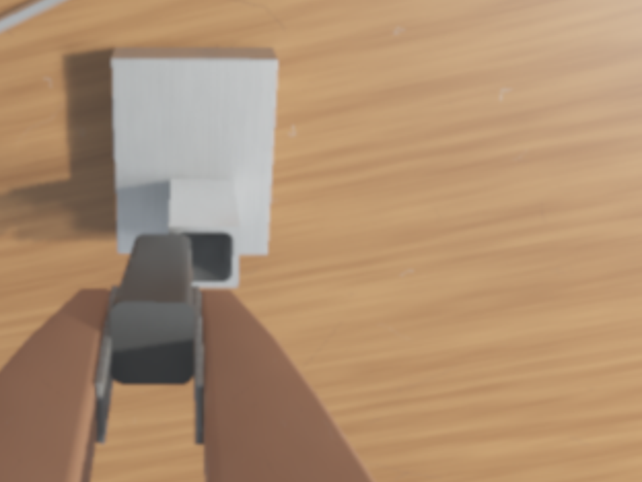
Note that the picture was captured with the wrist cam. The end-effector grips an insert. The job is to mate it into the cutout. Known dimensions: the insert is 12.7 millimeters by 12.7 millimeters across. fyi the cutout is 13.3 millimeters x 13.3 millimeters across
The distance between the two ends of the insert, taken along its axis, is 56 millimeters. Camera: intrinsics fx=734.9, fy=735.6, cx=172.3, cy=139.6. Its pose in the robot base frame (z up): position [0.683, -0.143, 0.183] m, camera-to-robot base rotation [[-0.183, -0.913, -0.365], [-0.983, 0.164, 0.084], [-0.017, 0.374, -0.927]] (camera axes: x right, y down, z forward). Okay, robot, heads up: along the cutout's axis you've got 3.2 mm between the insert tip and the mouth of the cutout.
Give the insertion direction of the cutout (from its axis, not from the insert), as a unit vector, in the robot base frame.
[0.00, 0.00, -1.00]

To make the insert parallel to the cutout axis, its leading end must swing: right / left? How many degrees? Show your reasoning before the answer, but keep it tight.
Leading end at (162, 261)
50 mm back along its center line: (153, 331)
If it were straight, that would be at (152, 423)
The difference has a component of 1.0 px right
At about 6.23 px/mm, that's 1.0 / 6.23 = 0.2 mm
Its tail end leans asin(0.2 / 50) = 0° that way
So: 0°

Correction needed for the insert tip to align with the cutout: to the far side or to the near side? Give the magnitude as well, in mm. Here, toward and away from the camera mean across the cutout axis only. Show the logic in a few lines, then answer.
Leading end at (162, 261), cutout at (204, 257)
Gap along the axis ≈ 3.2 mm
Pushed straight in, it lands at (162, 254)
Its miss has a component of 2.4 px to the near side
Scale that way ≈ 3.78 px/mm
Offset = 2.4 / 3.78 = 0.6 mm
So: Far side, 0.6 mm

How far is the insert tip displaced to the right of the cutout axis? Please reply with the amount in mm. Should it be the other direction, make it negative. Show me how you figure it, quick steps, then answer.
Leading end at (162, 261), cutout at (204, 257)
Gap along the axis ≈ 3.2 mm
Pushed straight in, it lands at (162, 254)
Its miss has a component of 41.5 px left
Scale that way ≈ 4.35 px/mm
Offset = 41.5 / 4.35 = 9.5 mm
So: -9.5

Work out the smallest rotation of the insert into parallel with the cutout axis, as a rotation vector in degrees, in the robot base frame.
[-4, -18, 0]

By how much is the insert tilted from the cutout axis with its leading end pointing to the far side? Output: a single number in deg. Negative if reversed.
19

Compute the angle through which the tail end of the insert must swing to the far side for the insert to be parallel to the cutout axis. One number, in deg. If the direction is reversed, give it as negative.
19

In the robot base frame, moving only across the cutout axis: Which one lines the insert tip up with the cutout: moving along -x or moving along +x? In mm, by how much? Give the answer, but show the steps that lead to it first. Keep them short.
Move right ≈ 9.5 mm, along [-0.18, -0.98, 0.00]
Move to the far side ≈ 0.6 mm, along [-0.98, 0.18, 0.00]
x: 9.5 × -0.18 + 0.6 × -0.98 = -2.3 mm
So: -x, 2.3 mm

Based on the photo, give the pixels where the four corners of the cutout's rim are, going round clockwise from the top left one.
(175, 231), (233, 232), (232, 282), (175, 281)

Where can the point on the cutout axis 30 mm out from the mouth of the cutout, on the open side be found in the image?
(207, 338)

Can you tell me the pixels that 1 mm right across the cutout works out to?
4.3

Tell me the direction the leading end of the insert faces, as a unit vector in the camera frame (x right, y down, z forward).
[0.01, -0.06, 1.00]
